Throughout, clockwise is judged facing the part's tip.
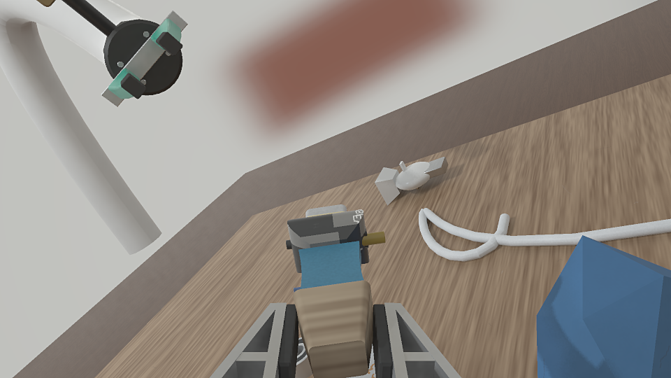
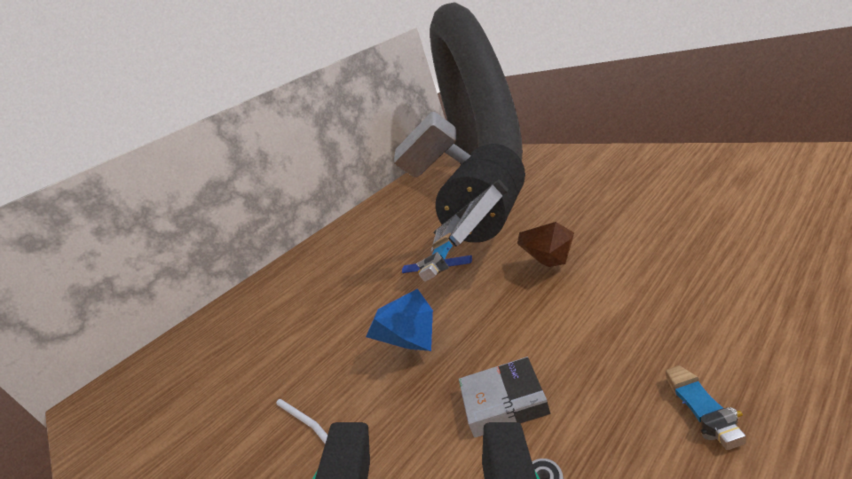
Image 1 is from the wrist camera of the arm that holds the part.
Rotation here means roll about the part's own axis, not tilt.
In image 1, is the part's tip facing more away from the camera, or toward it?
Away
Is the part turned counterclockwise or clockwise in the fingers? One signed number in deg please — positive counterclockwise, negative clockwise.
-8
